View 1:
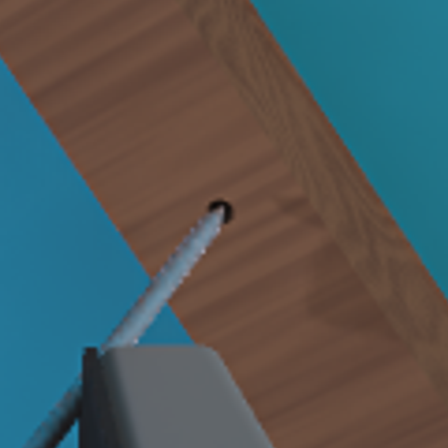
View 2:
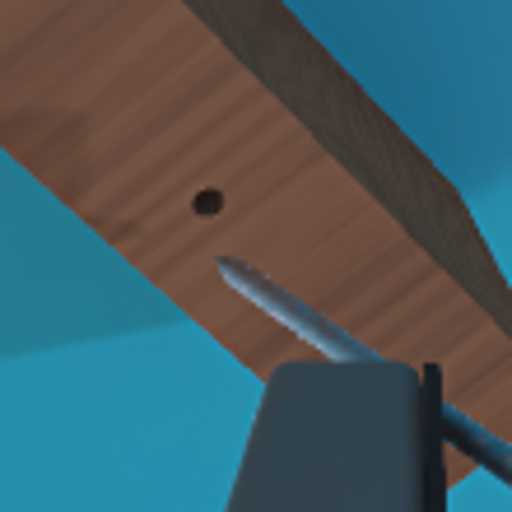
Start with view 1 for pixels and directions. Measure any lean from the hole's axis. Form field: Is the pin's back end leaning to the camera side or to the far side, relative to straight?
The back end leans 13° to the far side.
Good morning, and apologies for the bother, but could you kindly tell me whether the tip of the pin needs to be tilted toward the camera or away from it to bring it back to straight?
Away
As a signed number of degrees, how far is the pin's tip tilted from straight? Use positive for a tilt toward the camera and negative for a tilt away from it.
+13°
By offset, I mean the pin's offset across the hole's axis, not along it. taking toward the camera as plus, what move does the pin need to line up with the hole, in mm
-2.1 mm
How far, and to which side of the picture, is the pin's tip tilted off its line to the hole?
17° to the right
